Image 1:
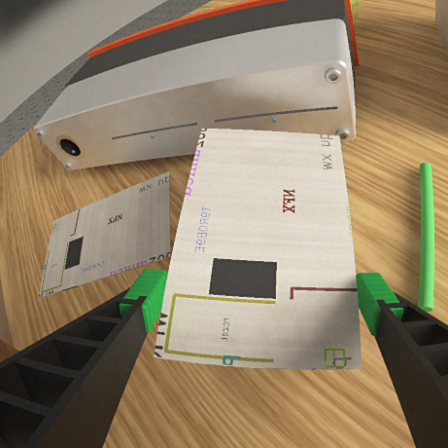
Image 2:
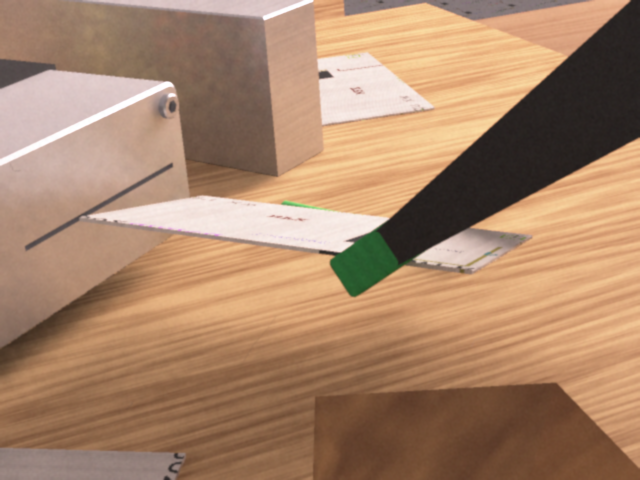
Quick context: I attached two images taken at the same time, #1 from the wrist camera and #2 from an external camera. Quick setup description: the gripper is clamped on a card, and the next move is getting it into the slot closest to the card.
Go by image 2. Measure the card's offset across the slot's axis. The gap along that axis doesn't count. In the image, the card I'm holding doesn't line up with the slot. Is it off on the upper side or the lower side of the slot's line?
upper
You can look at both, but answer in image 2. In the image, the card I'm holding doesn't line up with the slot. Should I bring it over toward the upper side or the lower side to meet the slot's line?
lower
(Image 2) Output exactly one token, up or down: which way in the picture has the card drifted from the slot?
up
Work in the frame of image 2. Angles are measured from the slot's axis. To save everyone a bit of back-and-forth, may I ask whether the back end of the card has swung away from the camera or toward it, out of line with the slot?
Away
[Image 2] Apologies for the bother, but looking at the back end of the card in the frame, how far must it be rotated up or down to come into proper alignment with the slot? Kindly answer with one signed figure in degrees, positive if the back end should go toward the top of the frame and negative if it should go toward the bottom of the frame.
-2°
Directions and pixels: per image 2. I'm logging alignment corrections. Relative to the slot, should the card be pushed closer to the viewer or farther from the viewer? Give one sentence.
It should be pushed closer to the viewer.
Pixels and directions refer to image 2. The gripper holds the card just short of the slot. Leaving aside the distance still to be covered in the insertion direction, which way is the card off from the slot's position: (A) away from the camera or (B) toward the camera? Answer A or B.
A
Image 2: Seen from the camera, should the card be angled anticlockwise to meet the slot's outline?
Yes
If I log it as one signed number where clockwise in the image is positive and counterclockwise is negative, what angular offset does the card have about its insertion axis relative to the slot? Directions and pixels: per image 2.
17°
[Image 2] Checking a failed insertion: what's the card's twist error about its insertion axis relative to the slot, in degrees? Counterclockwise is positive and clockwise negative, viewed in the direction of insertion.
-17°
